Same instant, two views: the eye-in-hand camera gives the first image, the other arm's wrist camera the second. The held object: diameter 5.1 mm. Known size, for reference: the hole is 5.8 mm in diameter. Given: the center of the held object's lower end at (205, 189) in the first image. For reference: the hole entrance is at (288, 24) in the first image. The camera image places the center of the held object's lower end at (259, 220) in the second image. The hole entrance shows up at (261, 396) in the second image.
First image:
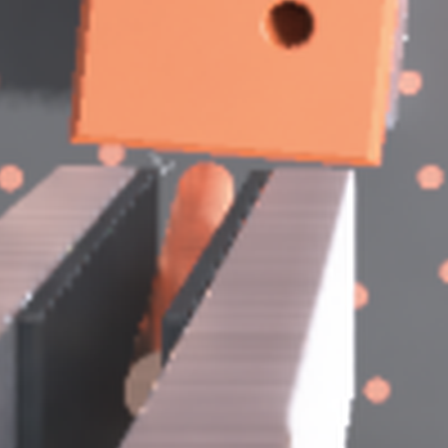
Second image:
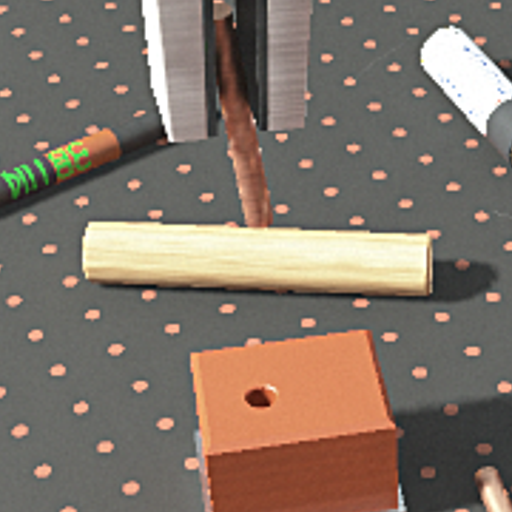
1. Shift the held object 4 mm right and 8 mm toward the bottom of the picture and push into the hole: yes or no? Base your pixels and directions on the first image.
No. That move goes the wrong way. Swing the held object's rear end 5° left, pivoting on its tip. Move the held object 4 mm right and 8 mm toward the top of the picture. Then slide it straight in.
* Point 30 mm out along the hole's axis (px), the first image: (257, 86)
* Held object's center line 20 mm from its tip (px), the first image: (191, 259)
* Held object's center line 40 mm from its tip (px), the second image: (222, 40)
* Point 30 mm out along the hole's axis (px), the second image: (250, 277)
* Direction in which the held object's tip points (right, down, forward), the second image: [0.06, 0.72, 0.69]
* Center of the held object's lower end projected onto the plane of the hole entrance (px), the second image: (272, 363)
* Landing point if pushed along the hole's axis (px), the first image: (252, 95)
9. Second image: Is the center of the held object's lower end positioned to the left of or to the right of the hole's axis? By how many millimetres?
Right, 3 mm
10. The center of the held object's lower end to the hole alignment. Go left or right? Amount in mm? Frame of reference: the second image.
Left, 3 mm
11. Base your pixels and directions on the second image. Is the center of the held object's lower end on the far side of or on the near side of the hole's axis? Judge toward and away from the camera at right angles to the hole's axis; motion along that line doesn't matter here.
Far side
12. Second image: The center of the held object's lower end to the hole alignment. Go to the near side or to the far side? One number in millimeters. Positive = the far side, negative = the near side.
-9
